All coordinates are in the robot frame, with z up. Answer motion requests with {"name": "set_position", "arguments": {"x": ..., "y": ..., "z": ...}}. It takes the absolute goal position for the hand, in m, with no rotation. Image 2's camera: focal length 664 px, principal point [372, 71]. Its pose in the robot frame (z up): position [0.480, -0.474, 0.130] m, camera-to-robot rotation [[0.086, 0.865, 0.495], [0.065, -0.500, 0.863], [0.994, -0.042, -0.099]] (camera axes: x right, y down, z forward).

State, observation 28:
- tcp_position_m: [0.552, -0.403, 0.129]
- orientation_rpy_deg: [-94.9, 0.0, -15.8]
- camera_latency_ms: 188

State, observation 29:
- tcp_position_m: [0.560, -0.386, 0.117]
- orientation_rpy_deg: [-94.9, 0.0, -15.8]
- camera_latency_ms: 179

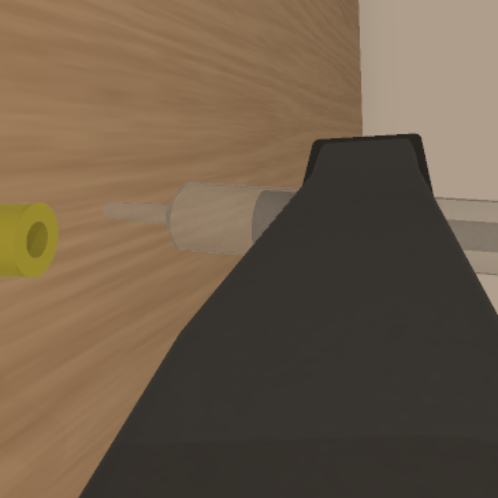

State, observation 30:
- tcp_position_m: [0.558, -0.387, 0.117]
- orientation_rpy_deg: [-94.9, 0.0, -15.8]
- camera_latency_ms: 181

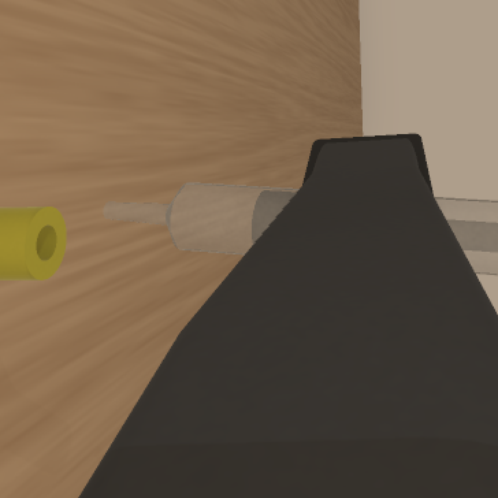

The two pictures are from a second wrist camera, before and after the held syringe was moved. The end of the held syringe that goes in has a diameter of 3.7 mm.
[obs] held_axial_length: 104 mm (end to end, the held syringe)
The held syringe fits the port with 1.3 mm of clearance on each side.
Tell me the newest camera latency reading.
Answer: 181 ms
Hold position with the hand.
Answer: {"name": "set_position", "arguments": {"x": 0.558, "y": -0.387, "z": 0.117}}
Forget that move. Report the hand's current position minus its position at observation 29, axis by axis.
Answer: [-0.002, -0.001, 0.000]
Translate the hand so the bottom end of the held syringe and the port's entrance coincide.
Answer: {"name": "set_position", "arguments": {"x": 0.563, "y": -0.390, "z": 0.105}}
